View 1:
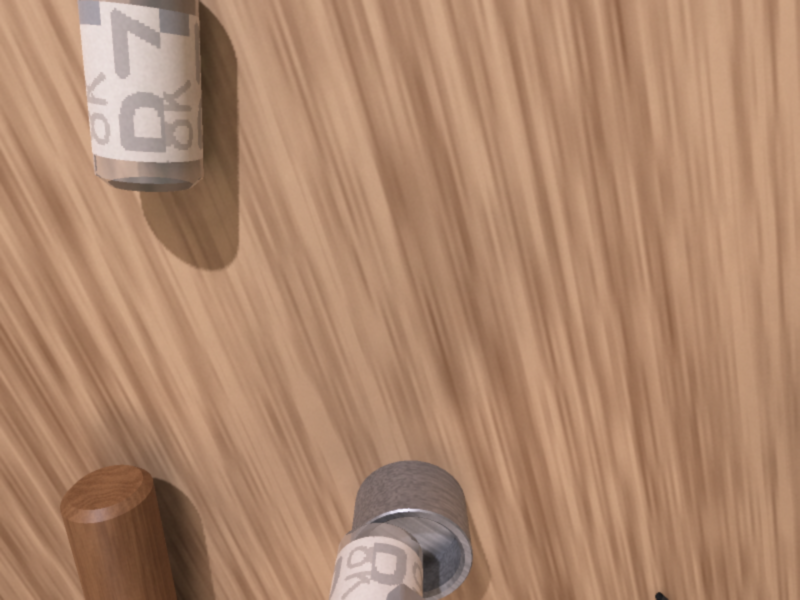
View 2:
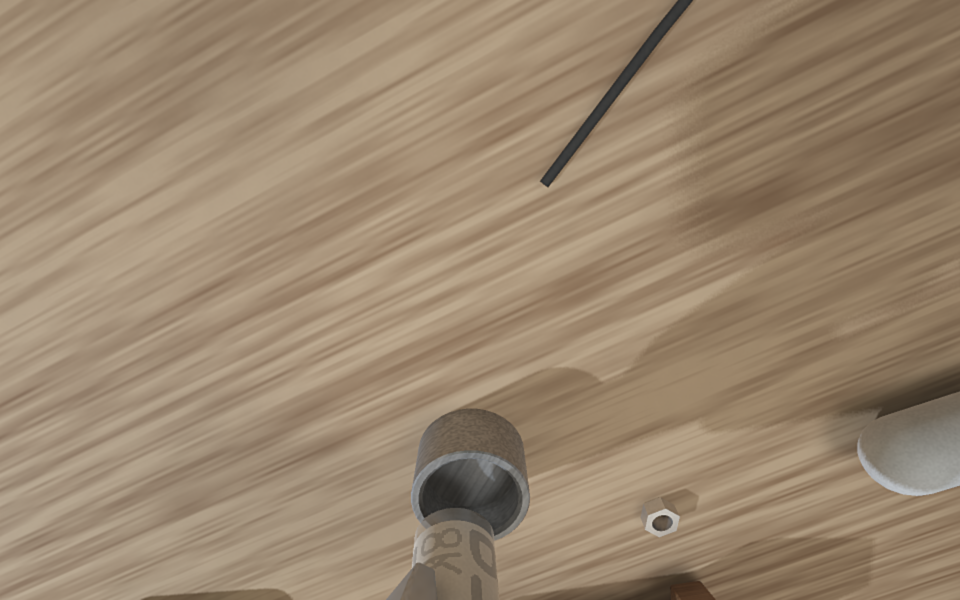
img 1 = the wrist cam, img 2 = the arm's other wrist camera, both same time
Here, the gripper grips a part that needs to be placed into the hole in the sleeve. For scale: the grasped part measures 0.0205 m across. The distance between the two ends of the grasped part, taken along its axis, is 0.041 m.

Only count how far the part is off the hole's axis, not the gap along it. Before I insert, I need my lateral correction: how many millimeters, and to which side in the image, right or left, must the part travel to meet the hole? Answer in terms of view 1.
7 mm, right
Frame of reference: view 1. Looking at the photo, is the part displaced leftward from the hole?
Yes
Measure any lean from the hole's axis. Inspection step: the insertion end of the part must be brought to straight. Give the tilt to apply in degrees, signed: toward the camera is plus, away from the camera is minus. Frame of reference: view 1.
-2°
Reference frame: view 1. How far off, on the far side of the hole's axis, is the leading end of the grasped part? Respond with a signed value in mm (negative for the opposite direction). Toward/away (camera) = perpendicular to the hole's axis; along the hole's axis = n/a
-6
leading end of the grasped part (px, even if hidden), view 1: (380, 548)
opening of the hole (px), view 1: (410, 559)
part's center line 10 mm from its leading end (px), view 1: (377, 583)
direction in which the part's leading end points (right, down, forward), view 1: [0.04, -0.39, 0.92]
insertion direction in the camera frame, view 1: [0.01, -0.36, 0.93]
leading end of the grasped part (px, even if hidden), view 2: (454, 532)
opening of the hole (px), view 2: (470, 500)
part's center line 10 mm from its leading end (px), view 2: (454, 564)
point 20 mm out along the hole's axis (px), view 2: (469, 565)
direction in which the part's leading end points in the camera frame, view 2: [-0.04, -0.38, 0.92]
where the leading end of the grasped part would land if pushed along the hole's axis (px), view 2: (454, 525)
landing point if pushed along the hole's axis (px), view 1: (381, 541)
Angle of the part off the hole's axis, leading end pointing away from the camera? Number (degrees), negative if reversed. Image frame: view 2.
-1
